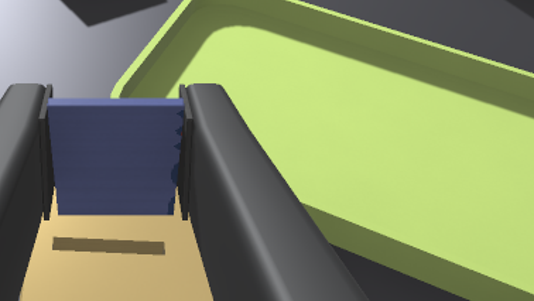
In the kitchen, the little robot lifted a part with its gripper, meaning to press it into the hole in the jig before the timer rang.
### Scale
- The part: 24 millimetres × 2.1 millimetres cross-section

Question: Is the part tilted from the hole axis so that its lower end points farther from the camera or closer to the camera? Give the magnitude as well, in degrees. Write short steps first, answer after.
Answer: If it were straight, the part would be seen about 40° from end-on
It's seen about 37° from end-on
Its back end leans 40 - 37 = 3° closer to the camera, so its lower end points farther from the camera
So: 3° farther
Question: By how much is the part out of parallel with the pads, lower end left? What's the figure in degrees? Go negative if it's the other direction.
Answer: 0
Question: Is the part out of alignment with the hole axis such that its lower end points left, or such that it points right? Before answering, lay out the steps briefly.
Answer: Lower end at [115, 211]
30 mm back along its center line: [115, 109]
If it were straight, that would be at [128, 103]
The difference has a component of 12.1 px left
At about 5.59 px/mm, that's 12.1 / 5.59 = 2.2 mm
Its back end leans asin(2.2 / 30) = 4° that way, so its lower end points right
So: Right
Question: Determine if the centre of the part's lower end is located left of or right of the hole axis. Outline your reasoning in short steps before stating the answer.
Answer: Lower end at [115, 211], hole at [109, 246]
Gap along the axis ≈ 16.0 mm
Pushed straight in, it lands at [110, 257]
Its miss has a component of 2.7 px right
Scale that way ≈ 4.42 px/mm
Offset = 2.7 / 4.42 = 0.6 mm
So: Right
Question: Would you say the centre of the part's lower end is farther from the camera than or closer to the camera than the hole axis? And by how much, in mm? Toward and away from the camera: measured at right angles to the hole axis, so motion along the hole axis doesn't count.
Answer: 3.1 mm closer
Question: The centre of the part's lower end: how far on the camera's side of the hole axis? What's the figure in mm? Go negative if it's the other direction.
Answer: +3.1
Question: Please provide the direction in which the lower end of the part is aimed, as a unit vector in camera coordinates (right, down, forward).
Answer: [0.00, 0.71, 0.71]
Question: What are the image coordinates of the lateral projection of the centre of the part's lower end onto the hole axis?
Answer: [114, 199]
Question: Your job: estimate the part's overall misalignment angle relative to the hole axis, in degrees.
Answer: 5
